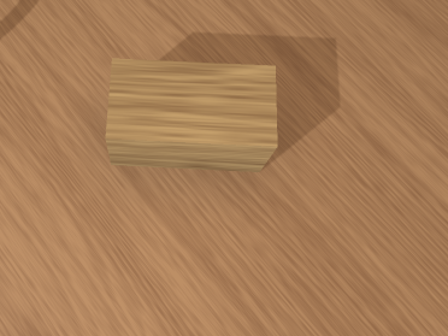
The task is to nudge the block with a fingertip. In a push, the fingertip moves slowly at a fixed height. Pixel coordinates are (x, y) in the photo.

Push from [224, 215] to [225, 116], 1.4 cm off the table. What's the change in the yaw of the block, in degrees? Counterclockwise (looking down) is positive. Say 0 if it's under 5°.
45
